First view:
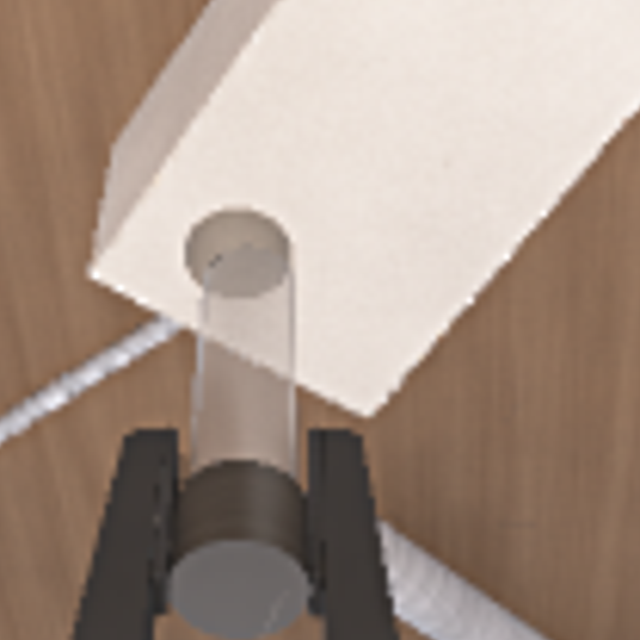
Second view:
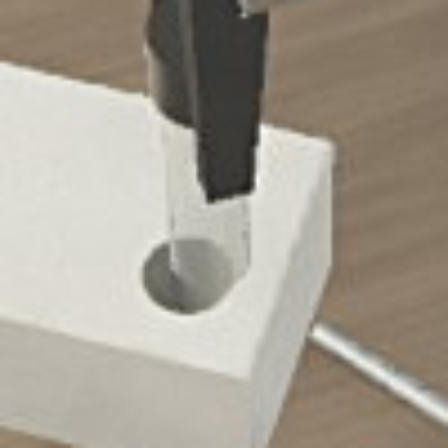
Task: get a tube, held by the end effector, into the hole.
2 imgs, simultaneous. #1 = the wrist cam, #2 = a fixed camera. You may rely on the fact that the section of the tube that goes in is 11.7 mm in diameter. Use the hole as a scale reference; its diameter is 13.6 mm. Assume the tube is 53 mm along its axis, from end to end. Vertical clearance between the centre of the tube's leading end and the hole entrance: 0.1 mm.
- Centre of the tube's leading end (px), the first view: (249,282)
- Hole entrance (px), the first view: (238,254)
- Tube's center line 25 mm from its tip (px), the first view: (244,409)
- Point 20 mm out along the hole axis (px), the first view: (233,353)
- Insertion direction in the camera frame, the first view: [0.00, -0.64, 0.77]
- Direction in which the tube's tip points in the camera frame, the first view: [0.00, -0.64, 0.77]
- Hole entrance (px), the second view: (187,275)
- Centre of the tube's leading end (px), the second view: (211,260)
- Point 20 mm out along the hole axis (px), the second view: (182,195)
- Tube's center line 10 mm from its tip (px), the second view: (209,221)
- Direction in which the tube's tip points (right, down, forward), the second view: [0.03, 0.40, 0.92]
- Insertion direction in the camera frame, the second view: [0.03, 0.40, 0.92]
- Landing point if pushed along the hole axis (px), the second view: (211,261)
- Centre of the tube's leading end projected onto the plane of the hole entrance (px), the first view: (249,281)
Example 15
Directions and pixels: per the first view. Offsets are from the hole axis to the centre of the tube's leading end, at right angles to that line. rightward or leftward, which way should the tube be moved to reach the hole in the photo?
leftward
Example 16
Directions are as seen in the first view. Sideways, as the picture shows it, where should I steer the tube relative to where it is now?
Further left
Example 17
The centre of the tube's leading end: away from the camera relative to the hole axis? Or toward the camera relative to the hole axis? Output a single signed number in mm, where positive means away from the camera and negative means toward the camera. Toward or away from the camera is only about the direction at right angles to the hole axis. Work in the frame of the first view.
4
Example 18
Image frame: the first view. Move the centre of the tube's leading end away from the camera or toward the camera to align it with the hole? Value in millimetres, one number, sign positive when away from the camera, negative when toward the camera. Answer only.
-4
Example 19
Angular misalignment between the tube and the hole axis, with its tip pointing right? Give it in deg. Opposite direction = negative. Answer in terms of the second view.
0
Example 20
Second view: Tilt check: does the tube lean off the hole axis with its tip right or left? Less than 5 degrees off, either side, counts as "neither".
neither
